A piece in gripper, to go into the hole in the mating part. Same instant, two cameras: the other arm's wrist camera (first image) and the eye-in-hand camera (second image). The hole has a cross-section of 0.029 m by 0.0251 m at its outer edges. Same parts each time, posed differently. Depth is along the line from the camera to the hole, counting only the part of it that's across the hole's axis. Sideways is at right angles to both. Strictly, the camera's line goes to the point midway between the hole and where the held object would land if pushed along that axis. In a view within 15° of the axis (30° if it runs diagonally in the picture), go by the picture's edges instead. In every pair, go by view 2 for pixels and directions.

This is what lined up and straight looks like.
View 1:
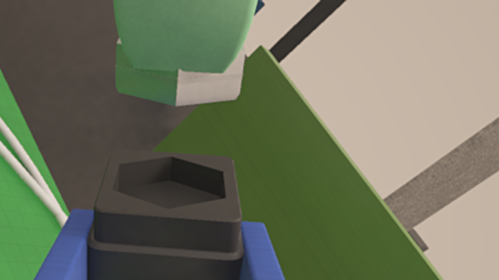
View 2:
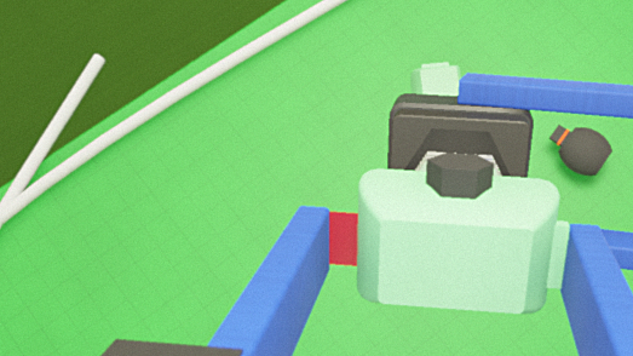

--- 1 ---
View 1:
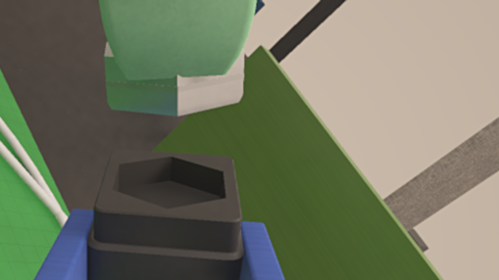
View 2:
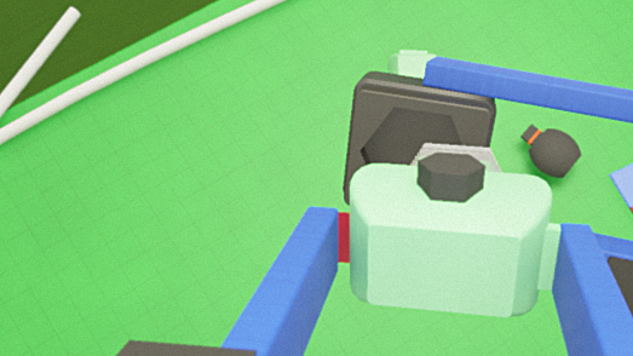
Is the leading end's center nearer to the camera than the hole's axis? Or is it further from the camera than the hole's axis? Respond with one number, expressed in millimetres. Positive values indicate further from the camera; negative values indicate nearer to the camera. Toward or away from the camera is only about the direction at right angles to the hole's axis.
1.0
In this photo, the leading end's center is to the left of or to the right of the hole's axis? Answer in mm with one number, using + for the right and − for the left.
10.5
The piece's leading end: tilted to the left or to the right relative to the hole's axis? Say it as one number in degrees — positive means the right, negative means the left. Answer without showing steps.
2
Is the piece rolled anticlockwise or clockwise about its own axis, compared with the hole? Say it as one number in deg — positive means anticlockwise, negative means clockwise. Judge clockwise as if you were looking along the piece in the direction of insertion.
6
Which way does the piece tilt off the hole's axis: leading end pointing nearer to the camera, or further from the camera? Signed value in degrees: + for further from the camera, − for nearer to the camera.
-5
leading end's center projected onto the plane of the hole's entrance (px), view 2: [455, 168]

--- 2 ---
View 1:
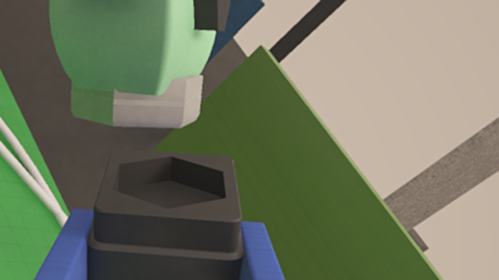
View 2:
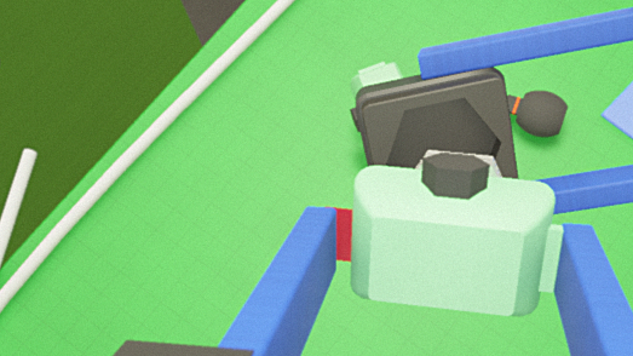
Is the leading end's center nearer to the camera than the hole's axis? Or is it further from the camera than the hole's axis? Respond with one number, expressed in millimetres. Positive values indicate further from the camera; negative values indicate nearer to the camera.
8.1
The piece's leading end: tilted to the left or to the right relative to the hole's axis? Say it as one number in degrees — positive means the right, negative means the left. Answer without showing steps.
11
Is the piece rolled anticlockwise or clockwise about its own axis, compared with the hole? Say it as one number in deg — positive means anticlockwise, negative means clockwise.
-15
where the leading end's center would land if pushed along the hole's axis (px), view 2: [448, 188]

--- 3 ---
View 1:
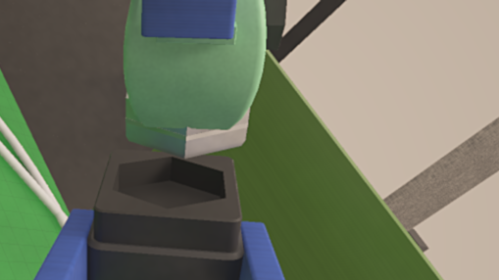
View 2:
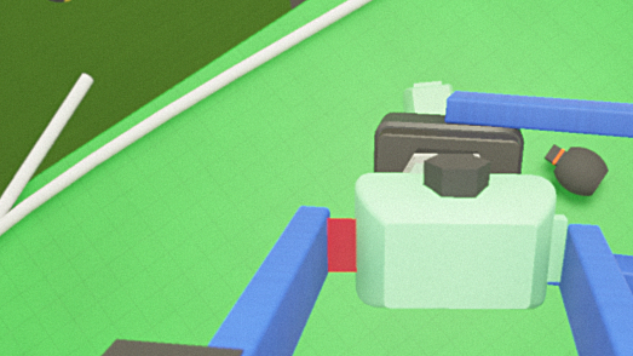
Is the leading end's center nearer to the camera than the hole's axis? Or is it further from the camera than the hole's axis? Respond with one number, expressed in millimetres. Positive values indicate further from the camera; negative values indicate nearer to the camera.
-2.3
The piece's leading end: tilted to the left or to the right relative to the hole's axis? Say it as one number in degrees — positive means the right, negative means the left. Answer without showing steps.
-6
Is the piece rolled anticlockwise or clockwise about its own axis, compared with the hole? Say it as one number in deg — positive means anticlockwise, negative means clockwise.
1
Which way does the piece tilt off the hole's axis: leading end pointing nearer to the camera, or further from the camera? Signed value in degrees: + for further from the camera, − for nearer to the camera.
-1
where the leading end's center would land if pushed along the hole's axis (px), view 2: [445, 190]
